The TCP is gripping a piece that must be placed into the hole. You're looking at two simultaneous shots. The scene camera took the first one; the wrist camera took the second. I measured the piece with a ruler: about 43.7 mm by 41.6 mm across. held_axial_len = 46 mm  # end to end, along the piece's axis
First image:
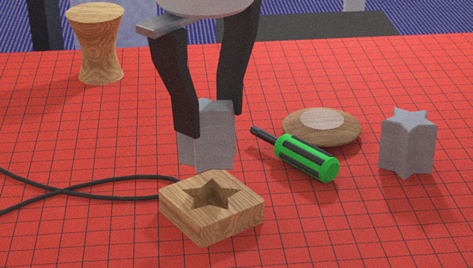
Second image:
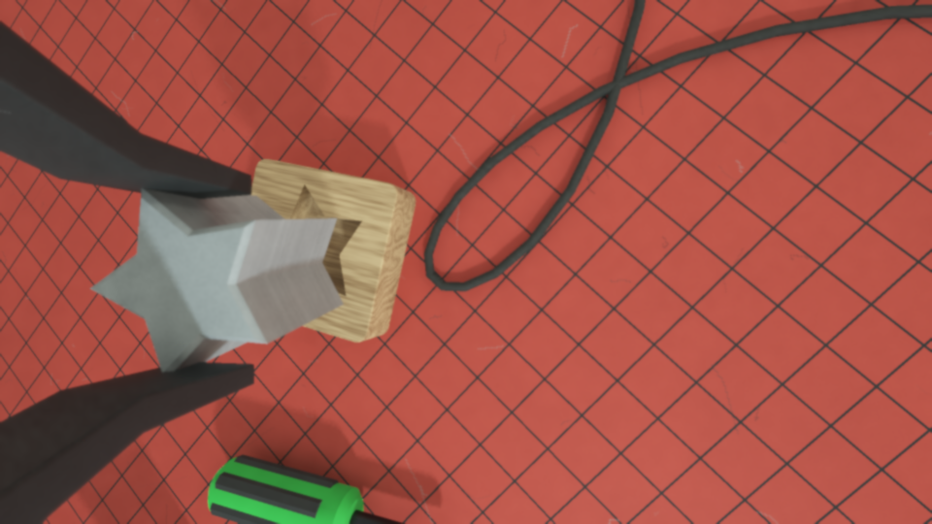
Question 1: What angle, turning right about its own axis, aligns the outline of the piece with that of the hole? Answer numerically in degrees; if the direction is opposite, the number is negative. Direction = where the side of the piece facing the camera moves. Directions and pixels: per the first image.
-14.6
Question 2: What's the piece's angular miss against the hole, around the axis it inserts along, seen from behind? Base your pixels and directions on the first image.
14.6 degrees counterclockwise
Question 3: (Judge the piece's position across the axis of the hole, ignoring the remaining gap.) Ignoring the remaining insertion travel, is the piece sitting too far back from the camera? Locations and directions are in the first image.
Yes.
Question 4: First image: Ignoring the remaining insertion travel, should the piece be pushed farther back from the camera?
No.
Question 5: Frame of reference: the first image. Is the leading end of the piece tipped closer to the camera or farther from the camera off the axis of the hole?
closer
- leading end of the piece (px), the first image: (209, 164)
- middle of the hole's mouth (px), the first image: (210, 195)
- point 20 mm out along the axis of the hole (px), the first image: (210, 172)
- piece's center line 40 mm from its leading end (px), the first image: (207, 112)
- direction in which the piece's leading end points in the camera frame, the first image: [0.03, 0.95, 0.32]
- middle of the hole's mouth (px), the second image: (308, 247)
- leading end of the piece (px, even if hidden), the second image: (286, 263)
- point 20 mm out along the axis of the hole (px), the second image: (272, 244)
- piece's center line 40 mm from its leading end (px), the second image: (197, 282)
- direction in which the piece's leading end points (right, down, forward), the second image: [0.11, -0.11, 0.99]
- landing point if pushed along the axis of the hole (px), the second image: (324, 264)
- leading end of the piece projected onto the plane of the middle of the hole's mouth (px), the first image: (210, 188)
